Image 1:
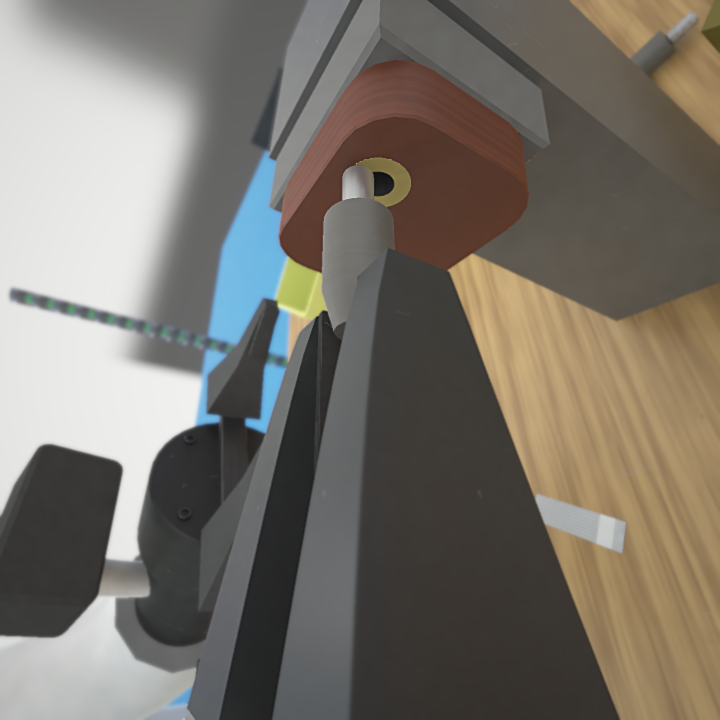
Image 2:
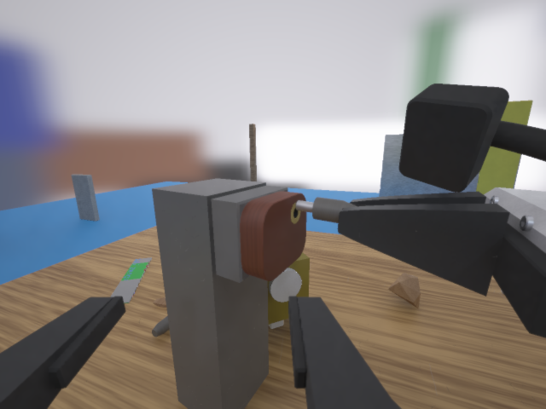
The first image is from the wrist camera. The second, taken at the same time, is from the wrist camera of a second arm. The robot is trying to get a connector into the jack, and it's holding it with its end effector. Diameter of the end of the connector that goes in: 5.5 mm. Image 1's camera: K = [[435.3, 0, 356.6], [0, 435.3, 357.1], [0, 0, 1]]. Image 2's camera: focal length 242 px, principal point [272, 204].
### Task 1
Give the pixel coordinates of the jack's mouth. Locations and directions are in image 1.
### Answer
[377, 184]
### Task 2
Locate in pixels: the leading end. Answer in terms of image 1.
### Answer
[358, 174]
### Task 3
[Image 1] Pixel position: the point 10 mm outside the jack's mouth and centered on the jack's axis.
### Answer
[376, 228]
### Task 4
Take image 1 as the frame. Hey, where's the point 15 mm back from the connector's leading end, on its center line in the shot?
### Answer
[358, 242]
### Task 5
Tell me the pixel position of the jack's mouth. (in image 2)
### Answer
[295, 212]
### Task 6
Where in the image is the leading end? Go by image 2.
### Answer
[296, 205]
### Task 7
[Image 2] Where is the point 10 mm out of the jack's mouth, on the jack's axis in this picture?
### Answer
[313, 215]
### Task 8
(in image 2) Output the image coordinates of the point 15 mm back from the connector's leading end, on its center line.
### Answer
[323, 209]
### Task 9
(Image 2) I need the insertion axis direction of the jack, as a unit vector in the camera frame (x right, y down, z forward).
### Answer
[-0.85, -0.12, 0.51]
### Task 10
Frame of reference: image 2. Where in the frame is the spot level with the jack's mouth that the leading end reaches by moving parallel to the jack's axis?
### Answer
[296, 204]
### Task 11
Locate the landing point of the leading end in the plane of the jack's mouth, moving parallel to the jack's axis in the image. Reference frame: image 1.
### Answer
[358, 173]
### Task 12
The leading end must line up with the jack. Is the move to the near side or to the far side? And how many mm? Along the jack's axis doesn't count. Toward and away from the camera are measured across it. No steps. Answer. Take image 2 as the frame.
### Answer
1.0 mm to the far side
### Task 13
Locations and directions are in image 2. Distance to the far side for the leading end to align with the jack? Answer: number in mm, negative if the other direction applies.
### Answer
1.0
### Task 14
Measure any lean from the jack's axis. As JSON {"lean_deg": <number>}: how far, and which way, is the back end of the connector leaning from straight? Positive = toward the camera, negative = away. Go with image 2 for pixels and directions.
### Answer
{"lean_deg": -3}
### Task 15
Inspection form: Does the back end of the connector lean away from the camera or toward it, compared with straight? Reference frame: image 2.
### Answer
The back end leans 3° away from the camera.
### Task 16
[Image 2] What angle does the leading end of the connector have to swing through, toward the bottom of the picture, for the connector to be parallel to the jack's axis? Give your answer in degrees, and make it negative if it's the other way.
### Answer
1
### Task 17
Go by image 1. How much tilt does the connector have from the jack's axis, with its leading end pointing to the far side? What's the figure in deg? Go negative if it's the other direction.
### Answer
1
